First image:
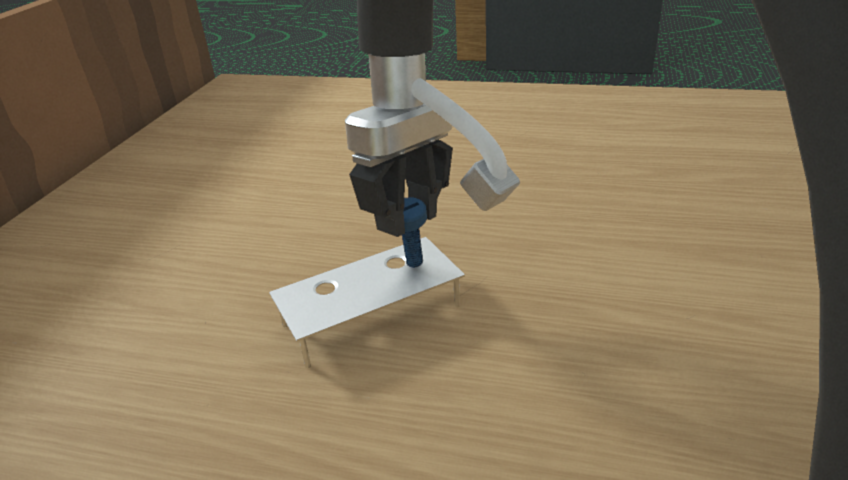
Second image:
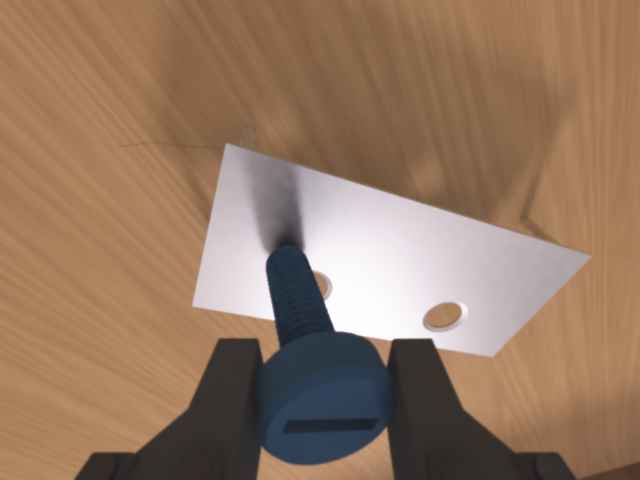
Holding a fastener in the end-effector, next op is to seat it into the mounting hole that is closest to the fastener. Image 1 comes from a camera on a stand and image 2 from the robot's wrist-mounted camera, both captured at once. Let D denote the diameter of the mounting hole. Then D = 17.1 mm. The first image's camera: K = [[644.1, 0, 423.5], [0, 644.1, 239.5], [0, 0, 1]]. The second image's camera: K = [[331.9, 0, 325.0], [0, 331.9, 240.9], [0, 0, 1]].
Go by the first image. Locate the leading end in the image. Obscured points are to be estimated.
(414, 261)
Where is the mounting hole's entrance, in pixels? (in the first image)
(395, 261)
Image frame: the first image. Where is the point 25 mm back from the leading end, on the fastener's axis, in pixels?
(411, 241)
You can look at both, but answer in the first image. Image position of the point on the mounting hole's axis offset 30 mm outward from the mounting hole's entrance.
(392, 233)
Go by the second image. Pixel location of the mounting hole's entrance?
(306, 289)
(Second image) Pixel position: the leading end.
(286, 263)
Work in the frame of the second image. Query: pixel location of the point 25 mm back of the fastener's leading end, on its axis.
(299, 307)
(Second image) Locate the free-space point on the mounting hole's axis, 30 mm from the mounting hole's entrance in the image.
(312, 352)
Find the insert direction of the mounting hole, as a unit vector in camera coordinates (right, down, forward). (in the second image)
[-0.10, -0.57, 0.81]
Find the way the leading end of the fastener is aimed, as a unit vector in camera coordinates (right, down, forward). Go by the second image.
[-0.25, -0.47, 0.85]
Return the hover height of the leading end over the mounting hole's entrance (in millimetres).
3 mm
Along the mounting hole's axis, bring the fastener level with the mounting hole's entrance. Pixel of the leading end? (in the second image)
(286, 258)
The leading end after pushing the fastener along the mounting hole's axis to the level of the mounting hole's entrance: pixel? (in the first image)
(414, 264)
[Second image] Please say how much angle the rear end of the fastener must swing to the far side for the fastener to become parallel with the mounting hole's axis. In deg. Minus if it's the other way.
+6
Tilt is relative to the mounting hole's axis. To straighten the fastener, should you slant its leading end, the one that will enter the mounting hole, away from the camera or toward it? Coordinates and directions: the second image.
toward
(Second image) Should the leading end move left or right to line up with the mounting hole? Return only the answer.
right
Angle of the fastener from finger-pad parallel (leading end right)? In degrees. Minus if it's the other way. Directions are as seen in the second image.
-15
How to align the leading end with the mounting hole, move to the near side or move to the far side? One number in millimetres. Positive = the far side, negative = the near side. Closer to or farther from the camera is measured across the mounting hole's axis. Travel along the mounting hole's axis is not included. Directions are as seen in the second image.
+16
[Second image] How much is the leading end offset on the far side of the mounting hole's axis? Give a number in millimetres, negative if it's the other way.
-16
